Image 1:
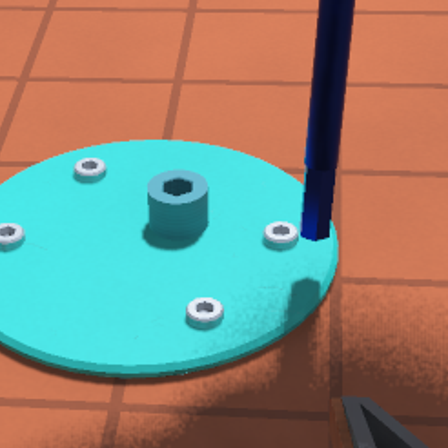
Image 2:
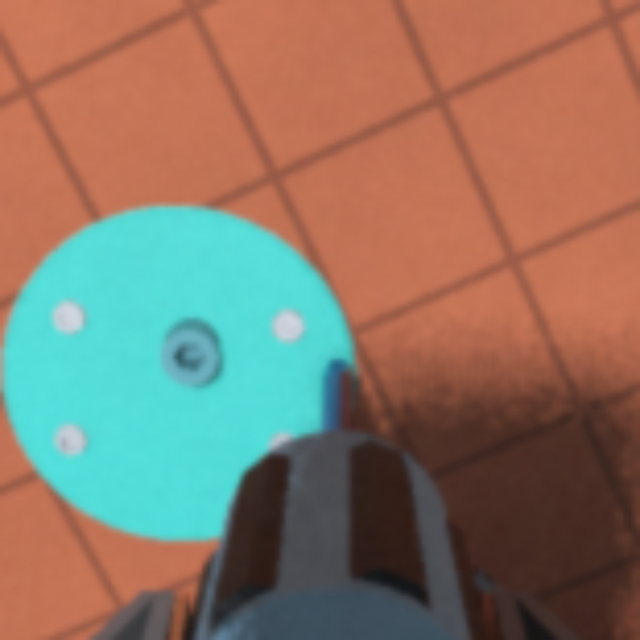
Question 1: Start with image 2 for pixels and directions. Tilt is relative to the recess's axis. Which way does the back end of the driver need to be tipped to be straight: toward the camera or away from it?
The back end needs to be tipped away from the camera.
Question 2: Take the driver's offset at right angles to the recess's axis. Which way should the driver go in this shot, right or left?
It should go left.
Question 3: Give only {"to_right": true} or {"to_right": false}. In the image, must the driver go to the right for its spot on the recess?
{"to_right": false}
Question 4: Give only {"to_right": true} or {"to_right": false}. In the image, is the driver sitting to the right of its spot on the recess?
{"to_right": true}
